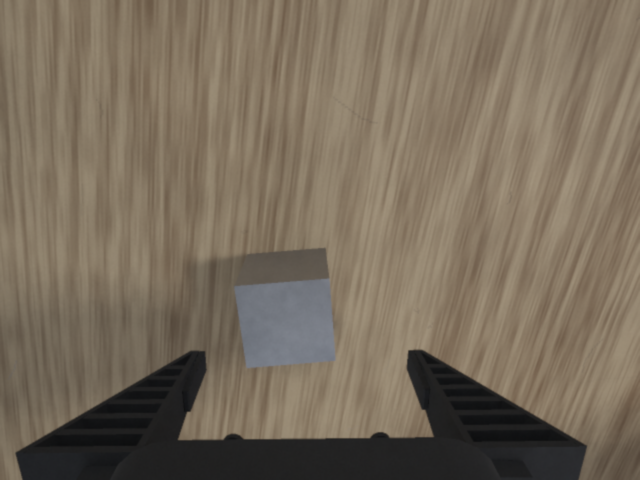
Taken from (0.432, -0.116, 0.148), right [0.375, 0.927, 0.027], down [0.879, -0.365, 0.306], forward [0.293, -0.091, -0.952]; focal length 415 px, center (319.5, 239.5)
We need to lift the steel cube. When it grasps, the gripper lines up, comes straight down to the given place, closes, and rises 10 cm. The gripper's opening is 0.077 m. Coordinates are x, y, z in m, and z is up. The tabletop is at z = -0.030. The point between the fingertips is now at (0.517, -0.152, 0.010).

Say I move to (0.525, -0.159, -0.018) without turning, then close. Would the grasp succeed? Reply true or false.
false
